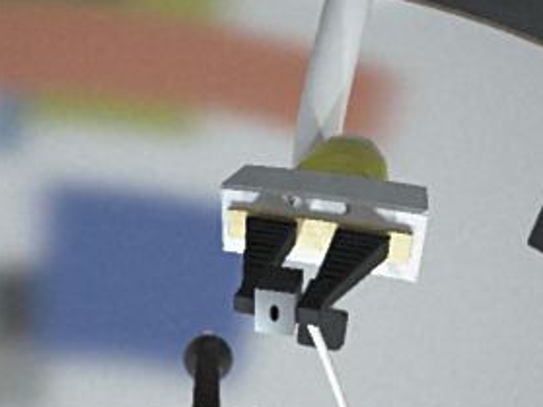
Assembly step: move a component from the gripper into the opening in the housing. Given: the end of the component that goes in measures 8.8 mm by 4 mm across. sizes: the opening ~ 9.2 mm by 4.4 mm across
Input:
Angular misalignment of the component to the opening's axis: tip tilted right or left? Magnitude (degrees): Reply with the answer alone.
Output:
14° left
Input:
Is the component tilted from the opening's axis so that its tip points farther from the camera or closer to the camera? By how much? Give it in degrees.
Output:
16° farther
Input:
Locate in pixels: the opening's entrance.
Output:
(274, 313)
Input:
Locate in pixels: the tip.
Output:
(208, 339)
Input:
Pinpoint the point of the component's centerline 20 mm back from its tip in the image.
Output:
(208, 364)
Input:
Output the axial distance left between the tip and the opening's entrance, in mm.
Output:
30.2
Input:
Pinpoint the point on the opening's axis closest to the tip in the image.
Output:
(257, 354)
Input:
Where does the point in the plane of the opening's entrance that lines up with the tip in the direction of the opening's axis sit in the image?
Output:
(230, 300)
